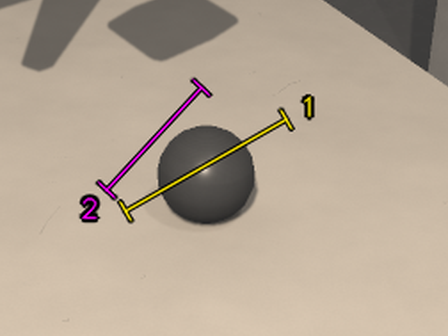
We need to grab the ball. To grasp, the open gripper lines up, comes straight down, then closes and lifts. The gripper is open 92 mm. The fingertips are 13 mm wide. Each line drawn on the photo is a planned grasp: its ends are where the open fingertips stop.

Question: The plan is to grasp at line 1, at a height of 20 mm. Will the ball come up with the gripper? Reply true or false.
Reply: true
